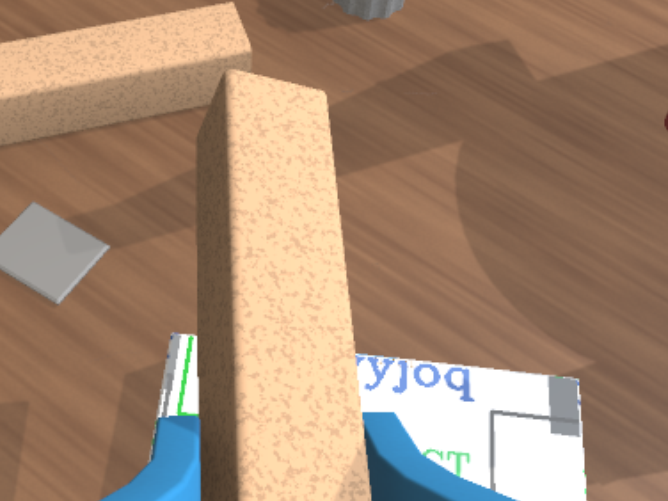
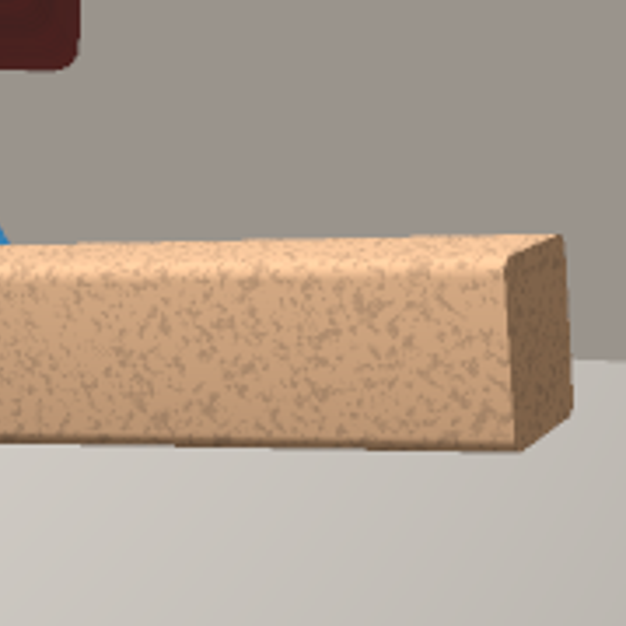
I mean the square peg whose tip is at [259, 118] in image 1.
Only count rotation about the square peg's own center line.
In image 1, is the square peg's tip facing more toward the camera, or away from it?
away
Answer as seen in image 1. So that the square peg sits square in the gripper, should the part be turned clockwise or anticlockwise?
anticlockwise
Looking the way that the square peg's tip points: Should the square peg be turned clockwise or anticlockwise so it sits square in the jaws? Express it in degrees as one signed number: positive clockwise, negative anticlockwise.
-17
